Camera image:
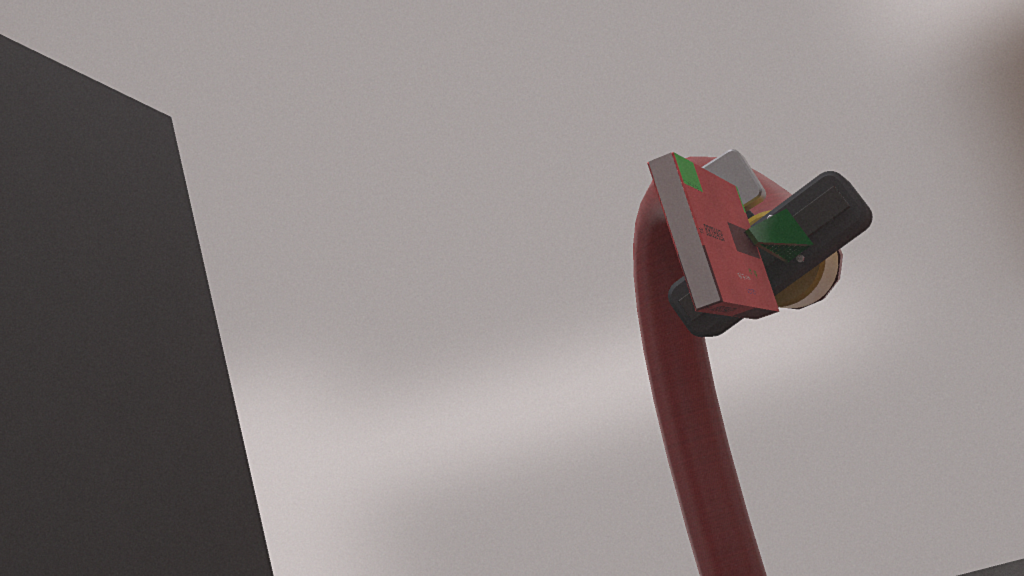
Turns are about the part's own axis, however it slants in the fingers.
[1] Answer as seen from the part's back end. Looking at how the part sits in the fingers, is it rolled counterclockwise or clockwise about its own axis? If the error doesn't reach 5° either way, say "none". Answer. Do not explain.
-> counterclockwise

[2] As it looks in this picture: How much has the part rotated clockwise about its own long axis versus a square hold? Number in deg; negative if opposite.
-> 17

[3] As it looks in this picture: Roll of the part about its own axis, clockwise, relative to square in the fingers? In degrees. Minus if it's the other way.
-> 17

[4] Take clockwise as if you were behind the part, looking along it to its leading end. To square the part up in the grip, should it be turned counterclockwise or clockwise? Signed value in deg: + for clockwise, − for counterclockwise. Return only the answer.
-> 17
